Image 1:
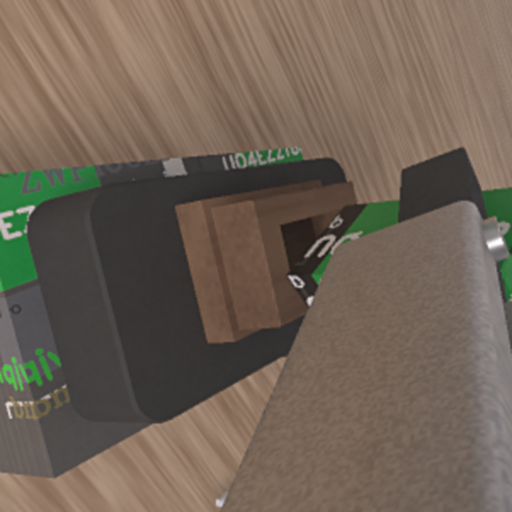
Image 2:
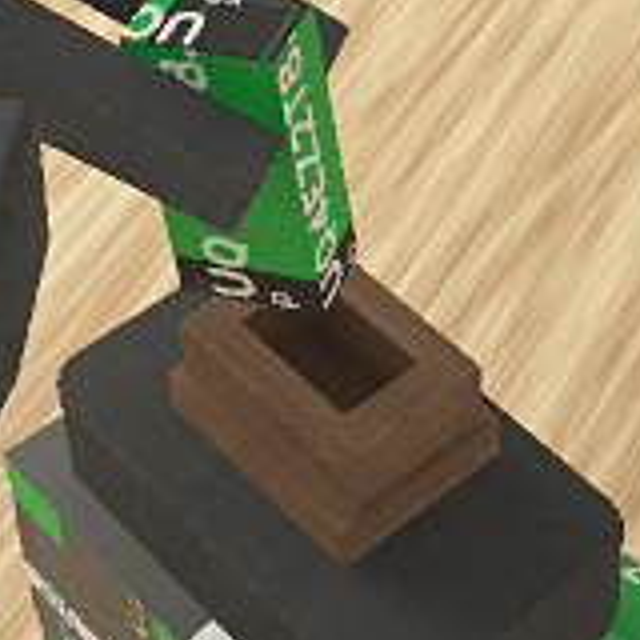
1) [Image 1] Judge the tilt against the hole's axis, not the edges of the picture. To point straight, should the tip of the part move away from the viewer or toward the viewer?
toward

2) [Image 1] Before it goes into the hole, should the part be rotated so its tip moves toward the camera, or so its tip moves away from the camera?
It should be rotated so its tip moves toward the camera.

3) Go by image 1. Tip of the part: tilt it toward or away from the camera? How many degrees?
Toward, 5.6°

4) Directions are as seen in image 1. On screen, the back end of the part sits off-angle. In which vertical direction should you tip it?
Up

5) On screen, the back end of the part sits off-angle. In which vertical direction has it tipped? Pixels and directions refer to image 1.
Down

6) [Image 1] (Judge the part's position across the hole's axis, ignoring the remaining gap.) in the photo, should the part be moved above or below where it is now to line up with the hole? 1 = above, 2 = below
1

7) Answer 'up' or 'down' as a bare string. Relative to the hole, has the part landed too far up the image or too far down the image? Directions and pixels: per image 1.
down

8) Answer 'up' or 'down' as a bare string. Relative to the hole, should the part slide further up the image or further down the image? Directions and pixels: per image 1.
up

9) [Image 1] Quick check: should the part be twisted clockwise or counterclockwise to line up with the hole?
clockwise

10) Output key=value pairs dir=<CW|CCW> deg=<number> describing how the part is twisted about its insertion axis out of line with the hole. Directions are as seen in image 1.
dir=CCW deg=27.7

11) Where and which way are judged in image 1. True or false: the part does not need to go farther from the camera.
False

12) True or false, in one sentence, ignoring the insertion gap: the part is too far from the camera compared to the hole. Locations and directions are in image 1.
False, it is not too far from the camera.

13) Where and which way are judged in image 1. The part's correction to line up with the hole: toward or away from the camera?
Away
